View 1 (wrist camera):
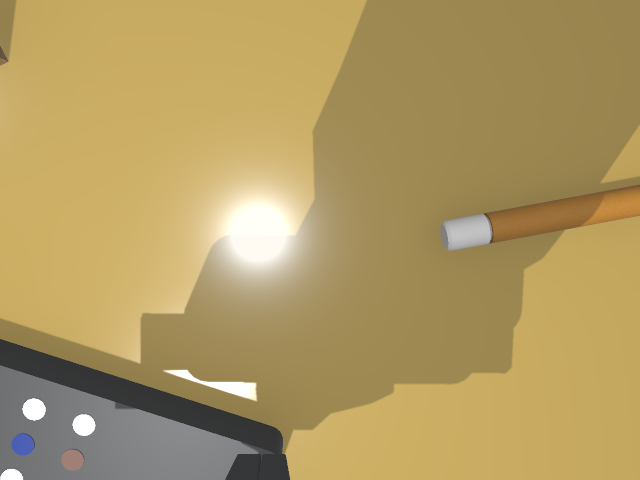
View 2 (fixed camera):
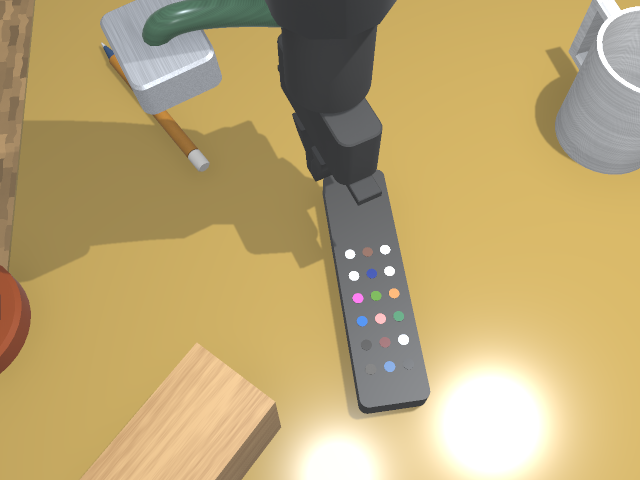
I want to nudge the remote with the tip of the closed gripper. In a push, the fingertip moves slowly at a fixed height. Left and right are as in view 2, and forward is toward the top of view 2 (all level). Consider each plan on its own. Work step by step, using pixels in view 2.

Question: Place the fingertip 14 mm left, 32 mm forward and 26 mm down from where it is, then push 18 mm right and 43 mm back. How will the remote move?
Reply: Center of mass: [371, 284]
Path: [306, 149] to [332, 201]
The line of the push goes through the center of mass.
That leaves almost no lever to turn it.
Answer: It slides along with almost no turn.

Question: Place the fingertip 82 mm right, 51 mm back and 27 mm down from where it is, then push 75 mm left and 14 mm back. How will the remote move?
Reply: Center of mass: [371, 284]
Path: [445, 252] to [336, 271]
Looking along the push, its line passes 13 mm right of the center of mass.
Pushing on the right turns it counterclockwise.
Answer: It slides, and turns counterclockwise by about 35° (seen from above).

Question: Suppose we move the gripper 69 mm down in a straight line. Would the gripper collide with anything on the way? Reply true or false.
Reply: Path of the gripper's tip: [326, 167] to [325, 215]
Height above the table: 38 mm to -31 mm
After 21 mm, a finger hits the remote at [324, 193].
Answer: true

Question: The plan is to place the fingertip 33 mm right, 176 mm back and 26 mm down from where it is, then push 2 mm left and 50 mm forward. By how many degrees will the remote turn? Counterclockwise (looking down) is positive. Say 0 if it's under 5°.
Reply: Center of mass: [371, 284]
Path: [382, 438] to [376, 358]
Looking along the push, its line passes 1 mm left of the center of mass.
That leaves almost no lever to turn it.
Answer: 0
